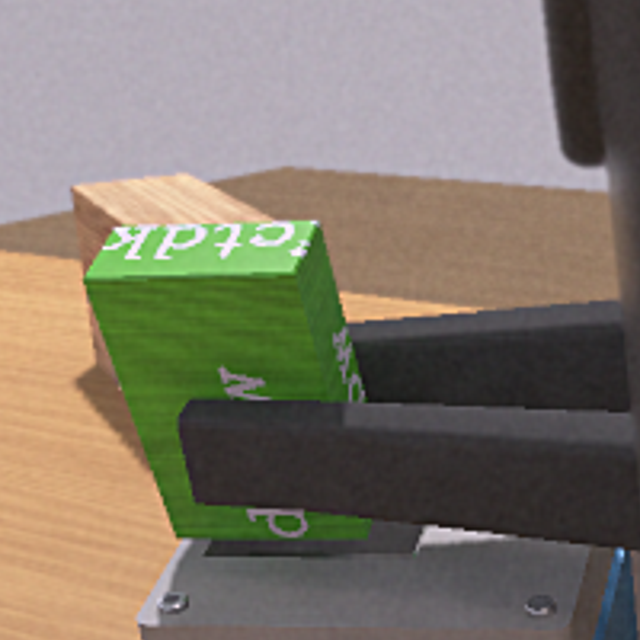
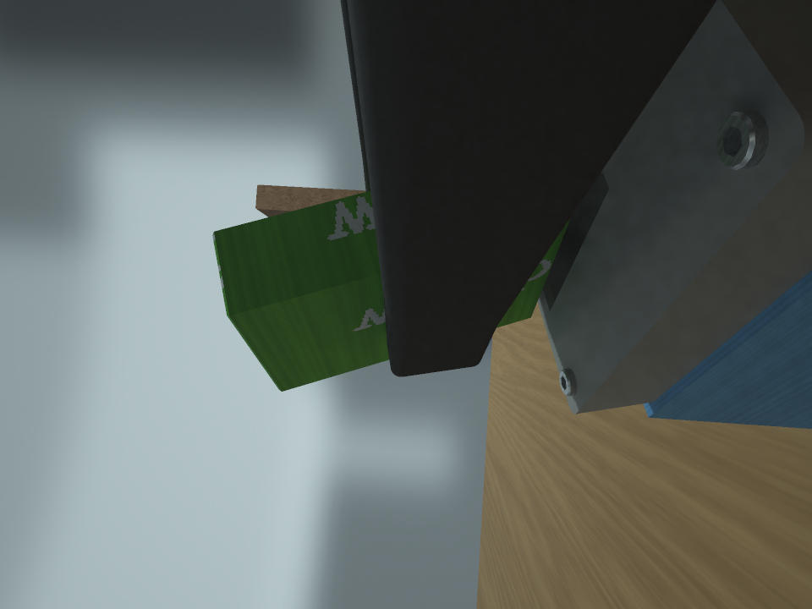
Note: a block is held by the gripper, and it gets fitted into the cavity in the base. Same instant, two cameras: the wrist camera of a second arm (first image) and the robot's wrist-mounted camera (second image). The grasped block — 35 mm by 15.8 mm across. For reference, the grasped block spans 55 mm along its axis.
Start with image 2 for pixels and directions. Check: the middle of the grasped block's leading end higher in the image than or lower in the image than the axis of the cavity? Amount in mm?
Lower, 4 mm
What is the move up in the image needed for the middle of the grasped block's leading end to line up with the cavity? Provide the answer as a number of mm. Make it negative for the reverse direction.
4
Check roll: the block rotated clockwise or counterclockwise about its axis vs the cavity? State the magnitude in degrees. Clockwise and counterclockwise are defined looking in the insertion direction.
Clockwise, 0.9 deg
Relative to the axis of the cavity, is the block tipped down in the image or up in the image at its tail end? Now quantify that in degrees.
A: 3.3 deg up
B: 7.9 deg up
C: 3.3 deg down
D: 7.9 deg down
D
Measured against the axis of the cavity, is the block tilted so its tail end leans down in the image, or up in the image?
Down
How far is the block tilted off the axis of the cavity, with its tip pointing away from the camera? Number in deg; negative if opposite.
3.4
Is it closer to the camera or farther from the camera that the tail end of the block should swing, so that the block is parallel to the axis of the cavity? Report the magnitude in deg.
Farther, 3.4 deg
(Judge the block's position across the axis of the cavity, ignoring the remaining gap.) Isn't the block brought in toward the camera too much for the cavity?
No
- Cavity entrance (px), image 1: (322, 528)
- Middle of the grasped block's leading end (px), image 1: (283, 511)
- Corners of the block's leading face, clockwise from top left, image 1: (204, 486), (385, 484), (366, 538), (180, 539)
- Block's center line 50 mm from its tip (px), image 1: (210, 276)
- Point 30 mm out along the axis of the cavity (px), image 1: (294, 380)
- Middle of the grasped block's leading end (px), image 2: (532, 242)
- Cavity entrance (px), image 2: (559, 216)
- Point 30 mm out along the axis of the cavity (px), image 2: (397, 237)
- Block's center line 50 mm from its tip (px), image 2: (278, 313)
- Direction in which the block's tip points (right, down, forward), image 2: [0.96, -0.27, 0.11]
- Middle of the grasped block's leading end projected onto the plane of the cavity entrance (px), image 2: (552, 239)
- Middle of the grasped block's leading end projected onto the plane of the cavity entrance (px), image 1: (287, 529)
